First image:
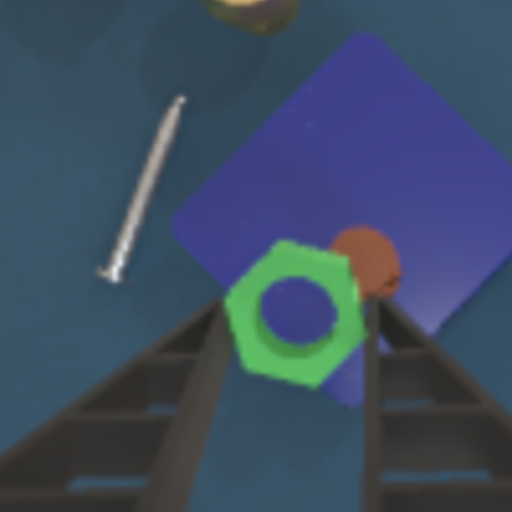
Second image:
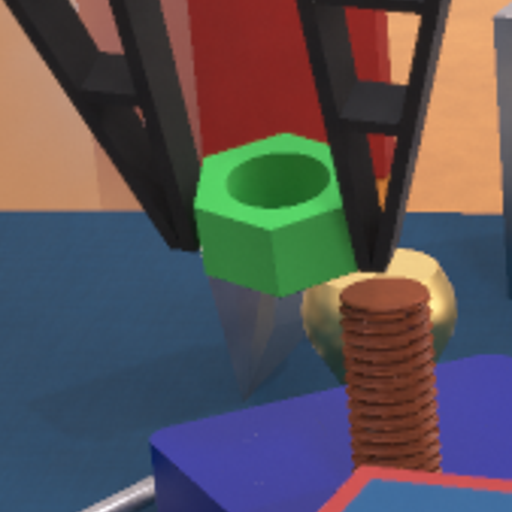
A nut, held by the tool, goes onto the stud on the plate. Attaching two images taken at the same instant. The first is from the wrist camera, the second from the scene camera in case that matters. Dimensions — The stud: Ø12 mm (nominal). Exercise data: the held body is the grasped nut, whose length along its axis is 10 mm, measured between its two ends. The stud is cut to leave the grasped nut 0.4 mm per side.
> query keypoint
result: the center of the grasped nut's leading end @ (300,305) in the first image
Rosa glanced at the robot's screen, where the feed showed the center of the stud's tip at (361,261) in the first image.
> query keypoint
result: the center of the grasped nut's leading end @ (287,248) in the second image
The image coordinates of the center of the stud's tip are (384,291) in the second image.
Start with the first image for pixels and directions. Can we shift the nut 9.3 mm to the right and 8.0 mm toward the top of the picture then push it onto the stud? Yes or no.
No. Swing the nut's upper end 3° to the left and 14° toward the top of the picture, pivoting on its lower end. Then make that move, and push it straight on.
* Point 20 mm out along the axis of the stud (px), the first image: (352,248)
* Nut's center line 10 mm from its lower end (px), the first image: (295,317)
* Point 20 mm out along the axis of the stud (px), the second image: (373,143)
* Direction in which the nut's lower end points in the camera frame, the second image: [-0.03, 0.77, 0.64]
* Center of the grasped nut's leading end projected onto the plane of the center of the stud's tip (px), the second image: (293,308)
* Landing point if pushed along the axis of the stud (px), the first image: (306,308)
